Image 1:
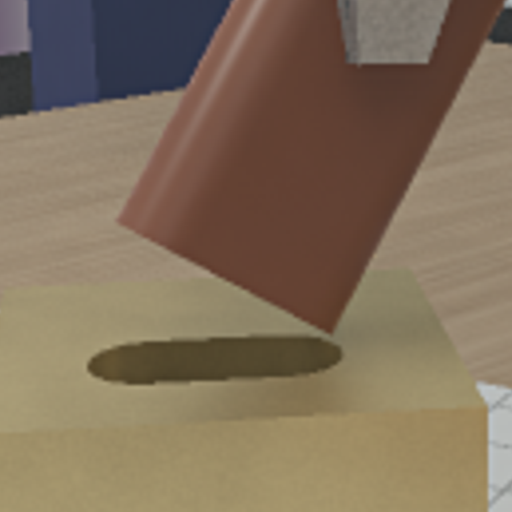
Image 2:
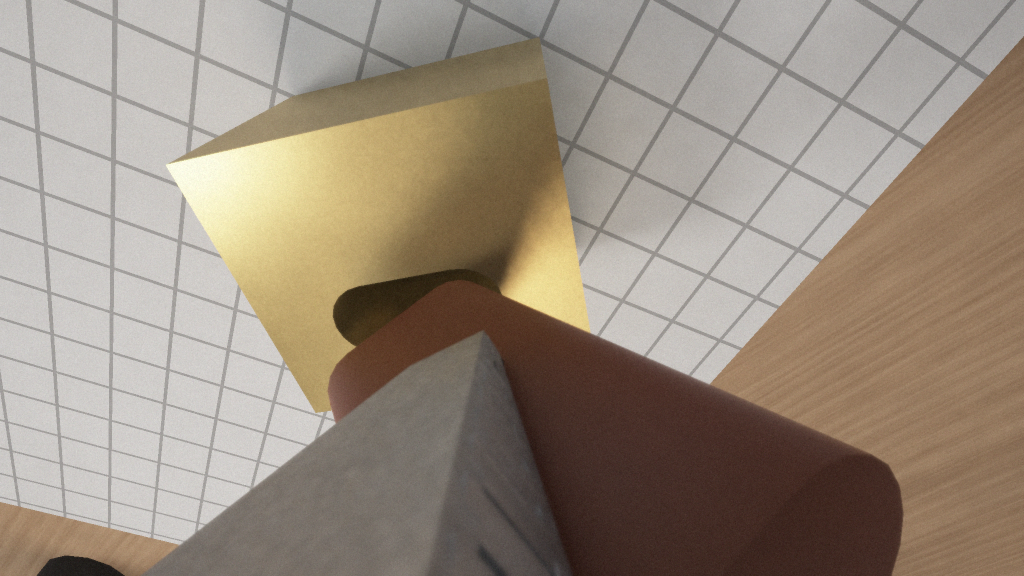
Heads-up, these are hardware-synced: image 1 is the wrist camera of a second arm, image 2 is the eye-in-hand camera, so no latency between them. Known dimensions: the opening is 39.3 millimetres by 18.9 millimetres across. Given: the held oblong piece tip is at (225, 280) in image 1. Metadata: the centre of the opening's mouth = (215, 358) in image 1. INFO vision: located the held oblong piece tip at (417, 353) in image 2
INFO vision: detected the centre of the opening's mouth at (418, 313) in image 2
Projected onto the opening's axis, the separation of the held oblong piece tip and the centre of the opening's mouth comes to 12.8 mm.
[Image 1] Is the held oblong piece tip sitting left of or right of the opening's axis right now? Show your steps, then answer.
Tip at (225, 280), opening at (215, 358)
Gap along the axis ≈ 12.8 mm
Pushed straight in, it lands at (228, 360)
Its miss has a component of 13.0 px right
Scale that way ≈ 6.55 px/mm
Offset = 13.0 / 6.55 = 2.0 mm
=> right
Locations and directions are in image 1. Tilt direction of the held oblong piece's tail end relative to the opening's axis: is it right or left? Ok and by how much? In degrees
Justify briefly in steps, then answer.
Tip at (225, 280)
30 mm back along its center line: (318, 104)
If it were straight, that would be at (218, 82)
The difference has a component of 101.4 px right
At about 6.74 px/mm, that's 101.4 / 6.74 = 15.0 mm
Its tail end leans asin(15.0 / 30) = 30° that way, so its tip points left
=> 30° right
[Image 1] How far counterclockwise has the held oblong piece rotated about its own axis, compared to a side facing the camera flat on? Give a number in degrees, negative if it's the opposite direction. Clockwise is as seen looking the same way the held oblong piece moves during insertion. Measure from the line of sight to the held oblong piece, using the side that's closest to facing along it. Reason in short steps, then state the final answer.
Across its tip, its midline runs from (119, 224) to (325, 332)
Square to the camera, that would run from (114, 221) to (336, 338)
So it's rolled about 22° counterclockwise
=> 22
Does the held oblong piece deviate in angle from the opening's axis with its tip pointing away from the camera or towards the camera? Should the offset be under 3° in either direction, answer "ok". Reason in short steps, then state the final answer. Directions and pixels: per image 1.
If it were straight, the held oblong piece would be seen about 73° from end-on
It's seen about 90° from end-on
Its tail end leans 90 - 73 = 17° away from the camera, so its tip points towards the camera
=> towards
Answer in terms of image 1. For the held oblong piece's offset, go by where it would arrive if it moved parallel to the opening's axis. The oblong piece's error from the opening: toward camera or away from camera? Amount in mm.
Toward camera, 1.2 mm.
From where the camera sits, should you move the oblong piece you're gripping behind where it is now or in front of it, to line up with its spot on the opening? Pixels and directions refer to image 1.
Behind
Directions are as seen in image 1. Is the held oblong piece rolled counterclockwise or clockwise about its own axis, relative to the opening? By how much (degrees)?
16° counterclockwise
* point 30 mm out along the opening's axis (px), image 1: (207, 167)
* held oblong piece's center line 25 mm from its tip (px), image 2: (458, 397)
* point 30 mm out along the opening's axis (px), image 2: (386, 413)
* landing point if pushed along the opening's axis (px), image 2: (428, 316)
